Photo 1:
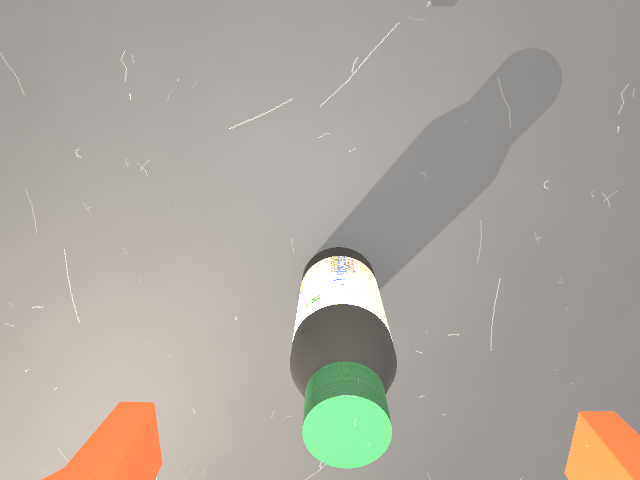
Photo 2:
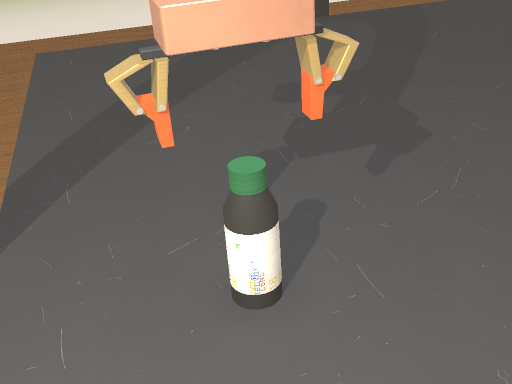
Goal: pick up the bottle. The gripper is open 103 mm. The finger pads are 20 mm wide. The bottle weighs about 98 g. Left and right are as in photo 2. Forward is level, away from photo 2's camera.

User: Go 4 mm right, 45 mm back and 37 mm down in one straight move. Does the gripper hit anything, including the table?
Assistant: No
